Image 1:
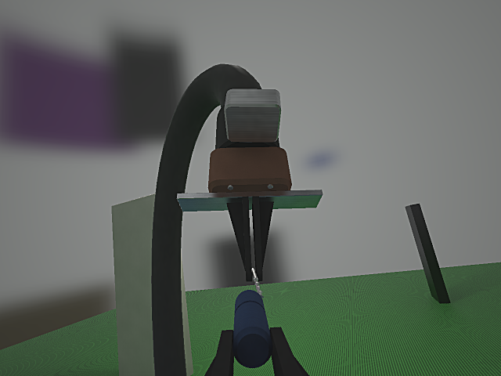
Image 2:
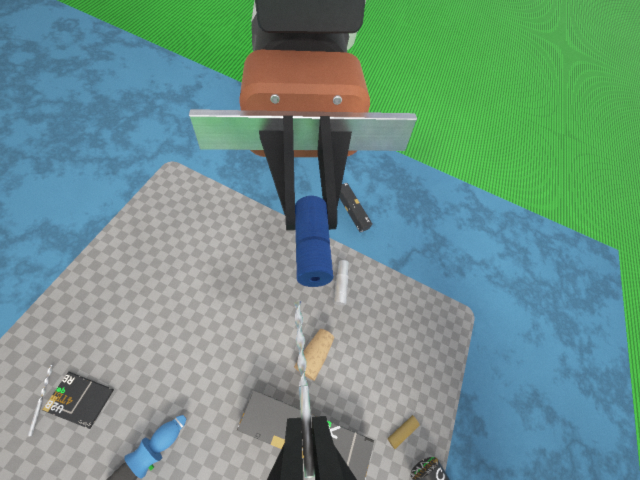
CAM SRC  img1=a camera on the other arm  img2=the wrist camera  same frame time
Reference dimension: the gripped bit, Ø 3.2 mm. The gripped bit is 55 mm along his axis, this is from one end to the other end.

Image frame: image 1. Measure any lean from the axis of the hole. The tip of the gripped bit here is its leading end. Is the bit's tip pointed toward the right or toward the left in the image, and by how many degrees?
Toward the right, 2°
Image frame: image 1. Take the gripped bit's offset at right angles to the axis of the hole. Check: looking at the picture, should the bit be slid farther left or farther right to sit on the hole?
Farther left
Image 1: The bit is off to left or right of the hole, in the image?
Right
